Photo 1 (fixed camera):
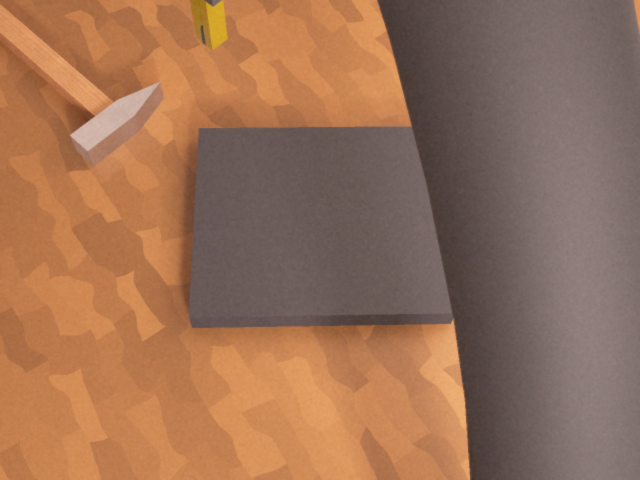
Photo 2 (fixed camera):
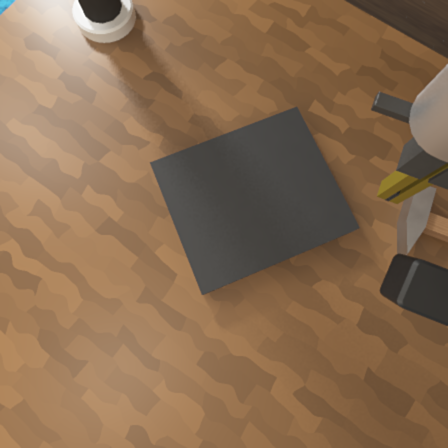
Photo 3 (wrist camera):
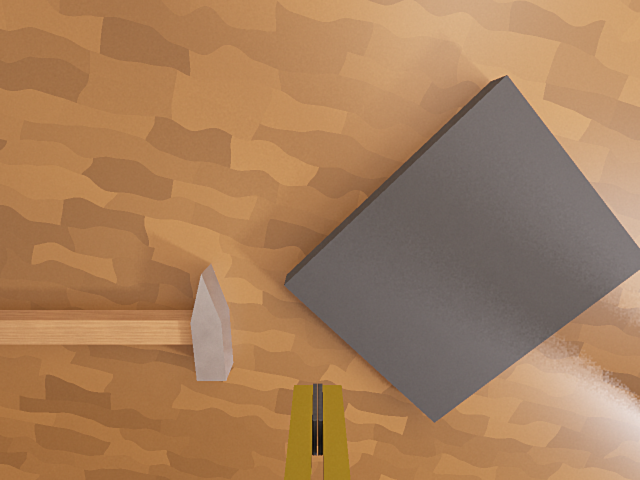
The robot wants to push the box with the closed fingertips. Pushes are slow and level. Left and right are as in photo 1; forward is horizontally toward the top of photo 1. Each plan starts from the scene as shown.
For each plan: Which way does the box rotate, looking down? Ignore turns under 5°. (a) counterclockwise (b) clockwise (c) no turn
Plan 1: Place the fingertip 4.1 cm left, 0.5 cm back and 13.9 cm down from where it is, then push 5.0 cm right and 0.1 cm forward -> b
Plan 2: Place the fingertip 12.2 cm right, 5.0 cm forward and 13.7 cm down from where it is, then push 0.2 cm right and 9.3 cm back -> b
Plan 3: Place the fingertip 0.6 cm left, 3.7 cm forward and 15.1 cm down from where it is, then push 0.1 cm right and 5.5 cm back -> a
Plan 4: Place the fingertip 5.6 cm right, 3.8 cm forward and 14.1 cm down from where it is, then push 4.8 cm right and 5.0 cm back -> b
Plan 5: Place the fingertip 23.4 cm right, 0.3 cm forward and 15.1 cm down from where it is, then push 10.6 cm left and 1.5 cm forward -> a
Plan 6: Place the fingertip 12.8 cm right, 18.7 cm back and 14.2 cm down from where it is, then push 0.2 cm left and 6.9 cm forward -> a
